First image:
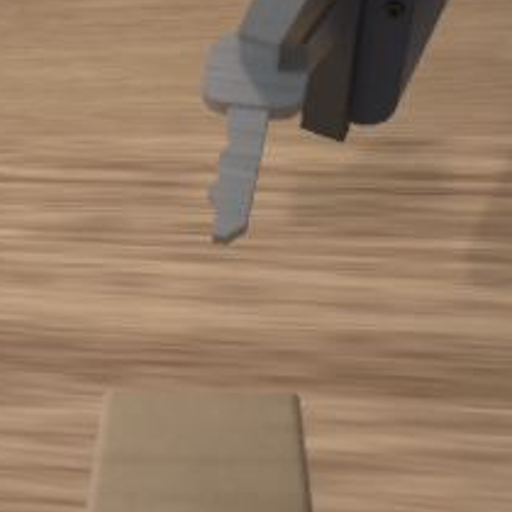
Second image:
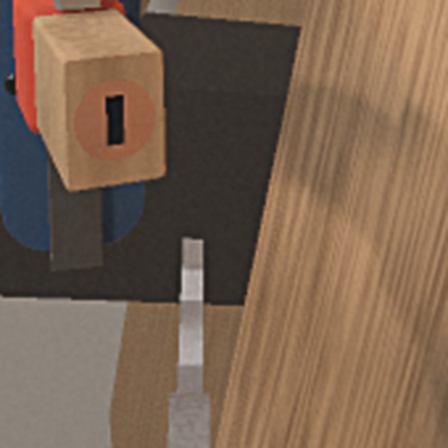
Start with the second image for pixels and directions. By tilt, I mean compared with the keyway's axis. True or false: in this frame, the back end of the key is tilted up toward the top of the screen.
False
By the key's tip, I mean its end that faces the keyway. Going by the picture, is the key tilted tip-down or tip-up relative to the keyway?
tip-up
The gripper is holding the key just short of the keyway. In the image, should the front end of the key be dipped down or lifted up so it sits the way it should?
down
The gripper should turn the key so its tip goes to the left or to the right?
So the tip goes to the left.
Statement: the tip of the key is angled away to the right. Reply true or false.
true
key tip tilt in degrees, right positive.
19.1
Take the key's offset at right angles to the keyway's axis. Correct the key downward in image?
No
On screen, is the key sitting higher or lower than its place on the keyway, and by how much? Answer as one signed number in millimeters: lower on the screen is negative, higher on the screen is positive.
-2 mm
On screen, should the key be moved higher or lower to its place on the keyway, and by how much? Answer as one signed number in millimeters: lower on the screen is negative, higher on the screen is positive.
+2 mm
